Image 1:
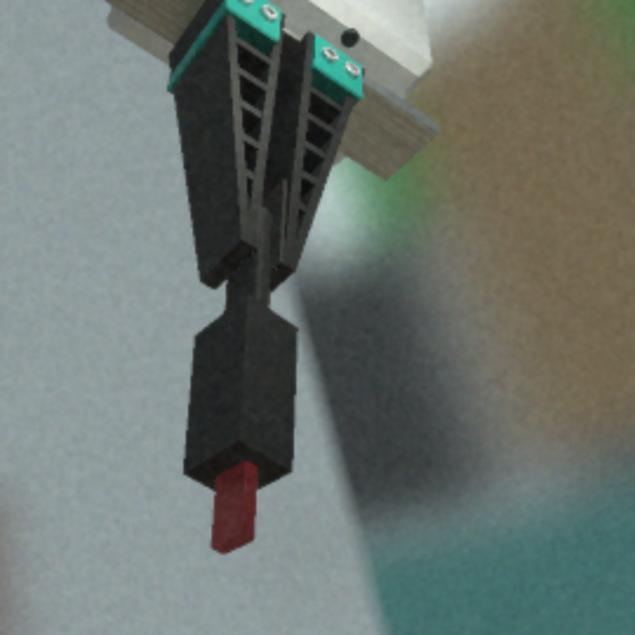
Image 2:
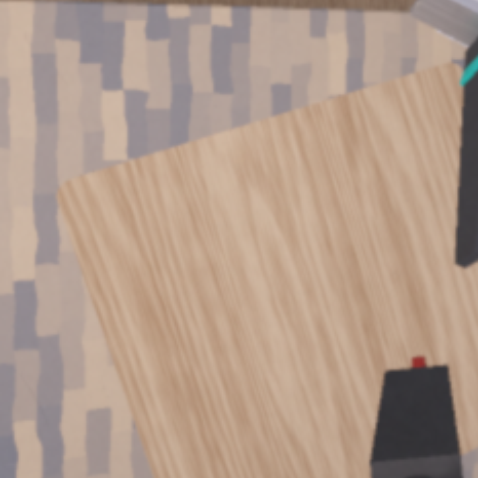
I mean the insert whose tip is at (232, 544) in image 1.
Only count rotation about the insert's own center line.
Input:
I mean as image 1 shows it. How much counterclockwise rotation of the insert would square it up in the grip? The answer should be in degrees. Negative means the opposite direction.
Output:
5.4

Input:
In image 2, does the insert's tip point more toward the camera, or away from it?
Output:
Away

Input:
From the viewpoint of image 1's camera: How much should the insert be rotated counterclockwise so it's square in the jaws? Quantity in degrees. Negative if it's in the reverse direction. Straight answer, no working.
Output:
5.4
